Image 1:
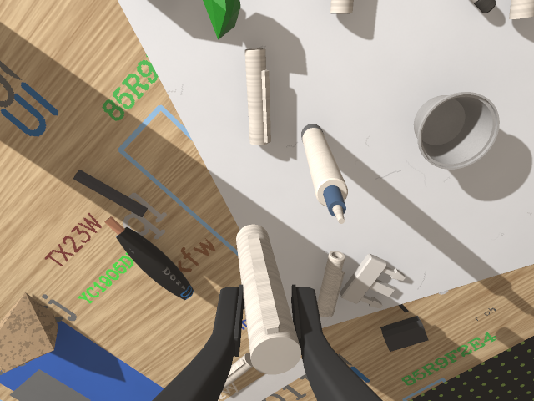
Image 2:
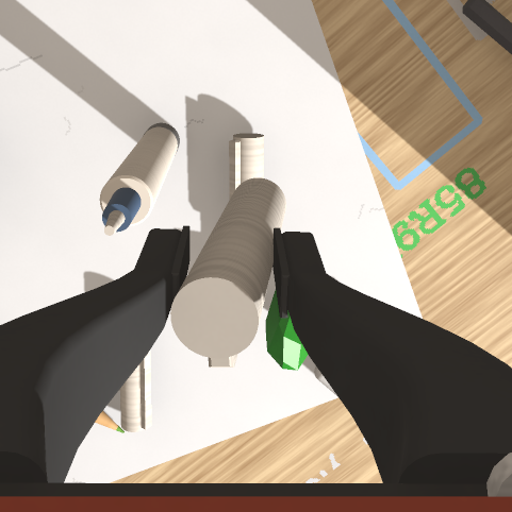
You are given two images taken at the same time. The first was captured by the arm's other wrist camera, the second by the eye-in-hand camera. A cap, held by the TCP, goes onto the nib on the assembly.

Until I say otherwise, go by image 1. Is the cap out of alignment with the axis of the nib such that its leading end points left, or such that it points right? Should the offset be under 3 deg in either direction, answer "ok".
left

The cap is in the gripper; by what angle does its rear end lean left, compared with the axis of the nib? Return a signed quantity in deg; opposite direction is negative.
-9

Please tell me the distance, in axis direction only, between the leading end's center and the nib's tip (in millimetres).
0.9 mm

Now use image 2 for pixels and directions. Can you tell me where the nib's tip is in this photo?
(109, 230)

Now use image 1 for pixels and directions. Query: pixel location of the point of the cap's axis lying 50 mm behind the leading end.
(274, 348)

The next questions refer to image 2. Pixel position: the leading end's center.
(258, 204)

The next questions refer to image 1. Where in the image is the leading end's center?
(252, 238)

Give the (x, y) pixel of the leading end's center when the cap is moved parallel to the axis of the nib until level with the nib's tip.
(252, 236)

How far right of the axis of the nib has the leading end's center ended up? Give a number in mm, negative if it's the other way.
-31.5

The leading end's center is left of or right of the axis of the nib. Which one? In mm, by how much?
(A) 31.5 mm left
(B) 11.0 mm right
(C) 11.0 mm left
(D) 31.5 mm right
A

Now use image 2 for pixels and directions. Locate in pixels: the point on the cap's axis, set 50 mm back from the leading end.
(217, 310)

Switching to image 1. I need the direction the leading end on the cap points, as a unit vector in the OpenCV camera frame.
[-0.14, -0.41, 0.90]

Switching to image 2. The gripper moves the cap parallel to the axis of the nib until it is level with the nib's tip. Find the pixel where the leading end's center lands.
(258, 202)

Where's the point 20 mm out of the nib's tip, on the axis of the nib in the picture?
(89, 265)

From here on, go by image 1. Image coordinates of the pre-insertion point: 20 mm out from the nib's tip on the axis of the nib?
(352, 253)

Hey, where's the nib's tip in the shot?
(341, 221)

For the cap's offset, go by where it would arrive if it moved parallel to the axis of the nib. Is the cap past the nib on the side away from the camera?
Yes
